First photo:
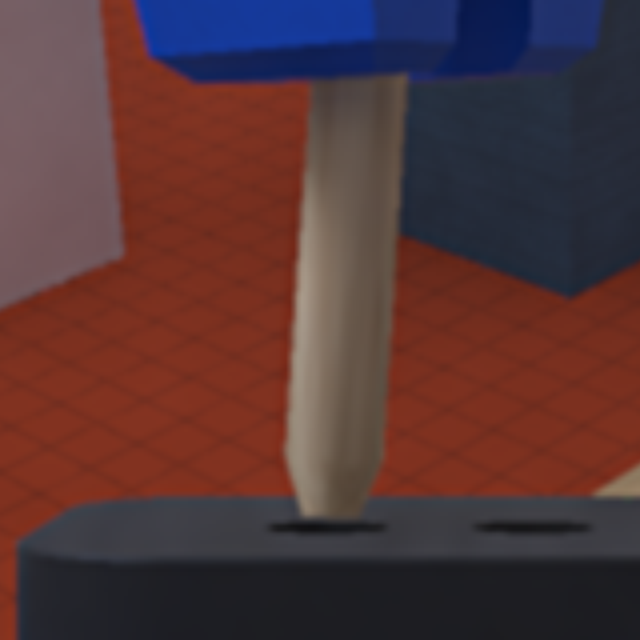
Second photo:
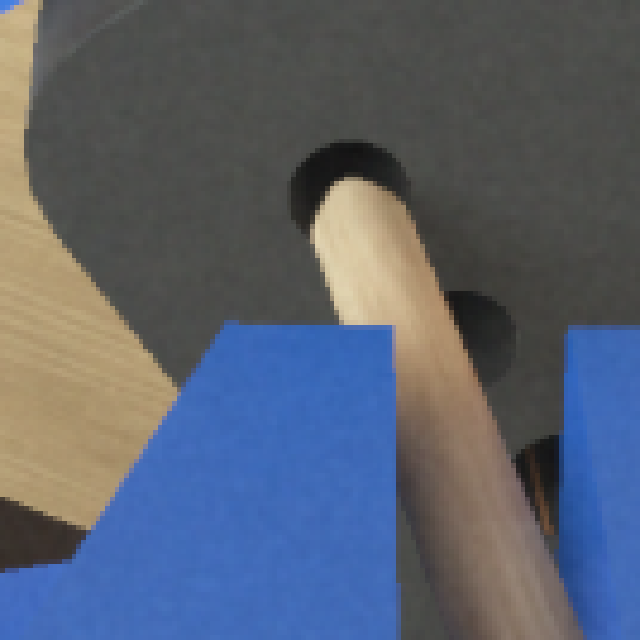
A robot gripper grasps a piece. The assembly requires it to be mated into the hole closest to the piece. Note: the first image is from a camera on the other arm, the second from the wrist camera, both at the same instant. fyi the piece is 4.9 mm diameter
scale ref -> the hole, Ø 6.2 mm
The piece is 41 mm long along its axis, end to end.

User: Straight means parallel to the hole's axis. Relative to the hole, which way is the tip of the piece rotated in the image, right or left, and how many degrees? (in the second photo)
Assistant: Left, 6 degrees
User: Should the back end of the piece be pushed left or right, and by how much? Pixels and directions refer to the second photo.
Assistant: Left, 6°
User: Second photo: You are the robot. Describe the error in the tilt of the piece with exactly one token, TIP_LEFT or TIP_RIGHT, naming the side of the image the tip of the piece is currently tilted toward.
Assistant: TIP_LEFT
